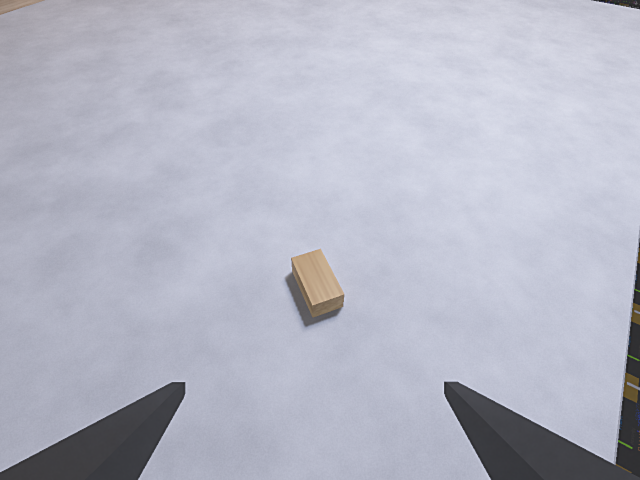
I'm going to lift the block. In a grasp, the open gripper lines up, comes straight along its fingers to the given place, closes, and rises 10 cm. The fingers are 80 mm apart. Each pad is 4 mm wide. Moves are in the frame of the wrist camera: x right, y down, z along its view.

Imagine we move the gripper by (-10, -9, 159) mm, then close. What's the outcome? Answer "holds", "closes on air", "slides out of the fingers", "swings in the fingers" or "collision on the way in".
holds

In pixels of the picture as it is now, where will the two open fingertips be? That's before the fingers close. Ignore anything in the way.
(249, 290) and (359, 290)

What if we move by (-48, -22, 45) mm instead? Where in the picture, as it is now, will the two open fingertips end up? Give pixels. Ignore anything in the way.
(109, 296) and (298, 296)
